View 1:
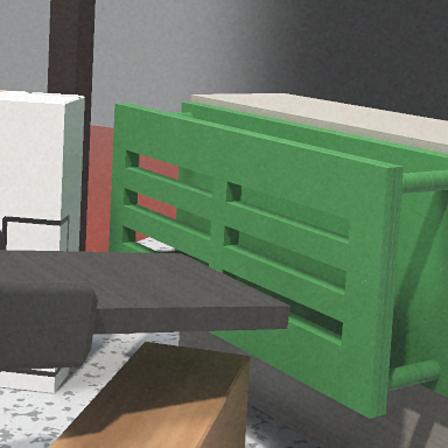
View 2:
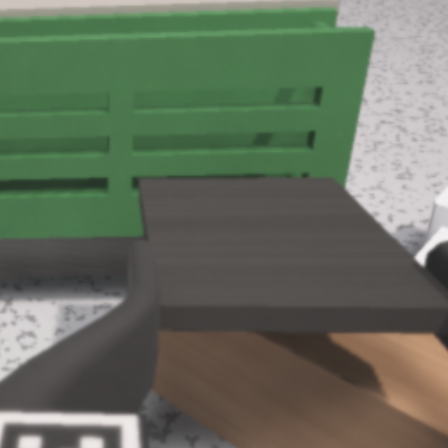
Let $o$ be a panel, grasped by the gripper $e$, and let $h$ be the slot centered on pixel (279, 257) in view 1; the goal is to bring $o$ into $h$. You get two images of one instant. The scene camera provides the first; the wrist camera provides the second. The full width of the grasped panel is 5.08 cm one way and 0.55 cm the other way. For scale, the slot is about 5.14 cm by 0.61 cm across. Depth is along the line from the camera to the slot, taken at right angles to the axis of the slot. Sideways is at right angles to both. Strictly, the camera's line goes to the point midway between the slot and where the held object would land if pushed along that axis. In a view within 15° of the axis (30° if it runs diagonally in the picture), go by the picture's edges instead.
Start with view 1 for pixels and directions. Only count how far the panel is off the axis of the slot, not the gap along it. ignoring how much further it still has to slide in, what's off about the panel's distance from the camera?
it's too far
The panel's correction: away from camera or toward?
Toward the camera.
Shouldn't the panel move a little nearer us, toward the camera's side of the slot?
Yes
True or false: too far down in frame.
True
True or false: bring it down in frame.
False
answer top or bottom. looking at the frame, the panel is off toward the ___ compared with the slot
bottom
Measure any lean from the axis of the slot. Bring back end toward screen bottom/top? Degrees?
Toward screen bottom, 7°
